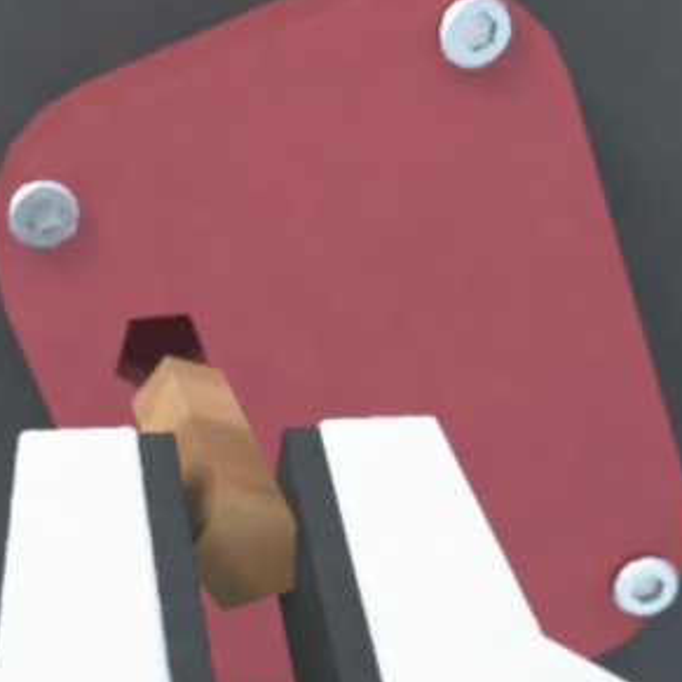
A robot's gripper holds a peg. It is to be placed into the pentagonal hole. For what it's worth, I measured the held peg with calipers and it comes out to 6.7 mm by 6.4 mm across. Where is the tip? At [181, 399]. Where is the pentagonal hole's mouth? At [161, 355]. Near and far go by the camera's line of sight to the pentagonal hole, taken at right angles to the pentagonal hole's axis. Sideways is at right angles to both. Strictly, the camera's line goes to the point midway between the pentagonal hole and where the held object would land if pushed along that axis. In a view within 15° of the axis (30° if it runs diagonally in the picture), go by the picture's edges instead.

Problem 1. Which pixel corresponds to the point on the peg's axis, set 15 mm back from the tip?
[213, 481]

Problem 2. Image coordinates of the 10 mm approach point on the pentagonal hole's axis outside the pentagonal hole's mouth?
[179, 400]

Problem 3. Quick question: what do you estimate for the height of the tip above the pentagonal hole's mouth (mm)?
10 mm

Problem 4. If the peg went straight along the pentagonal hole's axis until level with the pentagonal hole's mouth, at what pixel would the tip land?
[164, 356]

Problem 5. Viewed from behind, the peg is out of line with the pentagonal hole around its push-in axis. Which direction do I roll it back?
Counterclockwise

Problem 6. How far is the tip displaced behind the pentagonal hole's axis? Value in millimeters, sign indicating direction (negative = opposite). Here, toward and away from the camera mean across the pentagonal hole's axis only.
0
